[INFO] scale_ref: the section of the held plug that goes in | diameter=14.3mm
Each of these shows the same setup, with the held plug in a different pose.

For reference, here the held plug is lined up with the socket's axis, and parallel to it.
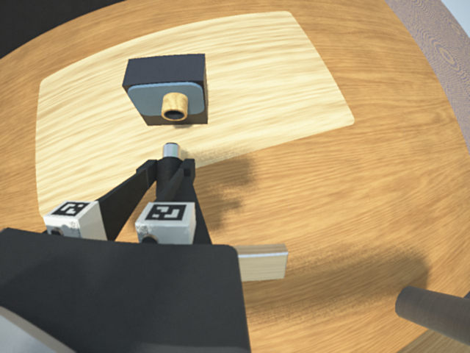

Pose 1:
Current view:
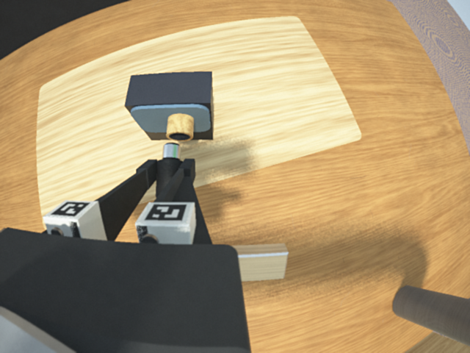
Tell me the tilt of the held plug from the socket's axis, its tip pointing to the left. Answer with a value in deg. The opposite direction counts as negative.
0

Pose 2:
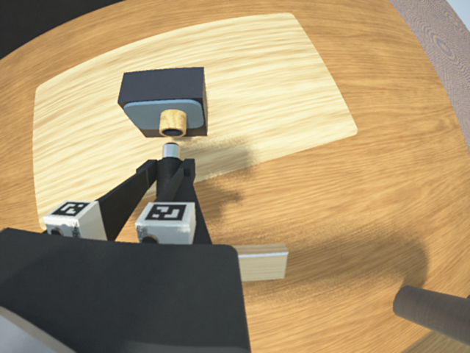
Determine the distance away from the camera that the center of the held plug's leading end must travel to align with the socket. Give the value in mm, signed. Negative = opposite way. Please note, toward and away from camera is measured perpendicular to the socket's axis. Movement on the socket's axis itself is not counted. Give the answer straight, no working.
0
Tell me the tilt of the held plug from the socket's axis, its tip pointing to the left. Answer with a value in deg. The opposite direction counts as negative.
0

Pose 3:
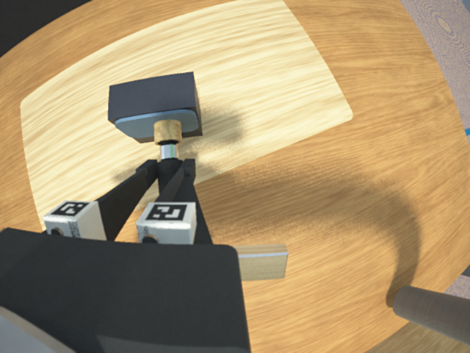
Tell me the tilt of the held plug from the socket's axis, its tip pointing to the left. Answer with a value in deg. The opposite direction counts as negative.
0

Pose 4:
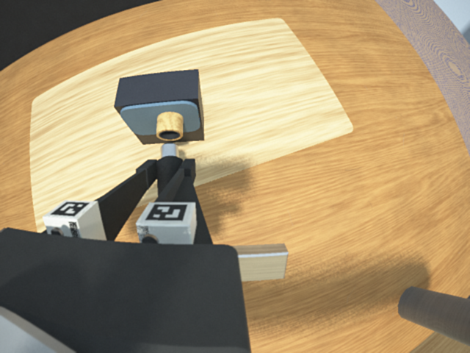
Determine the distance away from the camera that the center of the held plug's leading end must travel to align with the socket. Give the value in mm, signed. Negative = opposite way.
-2
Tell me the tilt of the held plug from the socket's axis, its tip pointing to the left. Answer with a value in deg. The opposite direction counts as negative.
3

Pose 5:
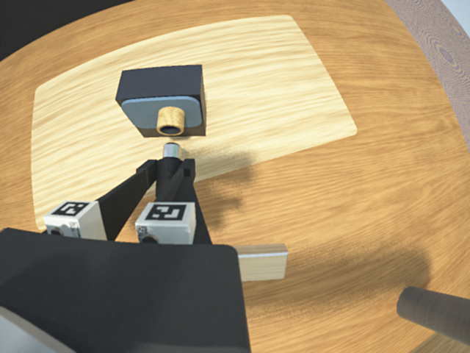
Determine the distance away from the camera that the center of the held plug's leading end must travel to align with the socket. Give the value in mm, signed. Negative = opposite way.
-2
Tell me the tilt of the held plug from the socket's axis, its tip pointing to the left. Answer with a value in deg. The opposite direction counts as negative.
-1

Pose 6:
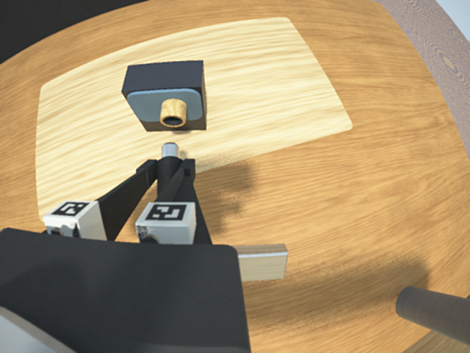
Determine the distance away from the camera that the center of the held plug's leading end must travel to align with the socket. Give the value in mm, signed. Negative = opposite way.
3
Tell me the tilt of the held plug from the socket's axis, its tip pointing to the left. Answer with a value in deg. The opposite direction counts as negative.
3

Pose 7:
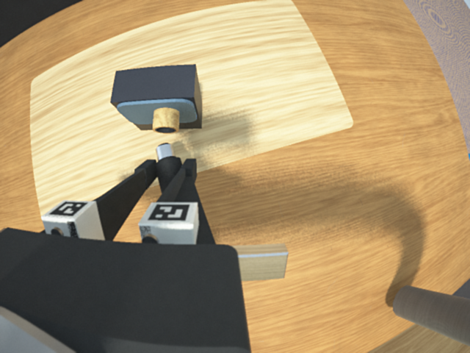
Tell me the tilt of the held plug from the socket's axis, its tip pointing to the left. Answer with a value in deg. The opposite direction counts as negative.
15
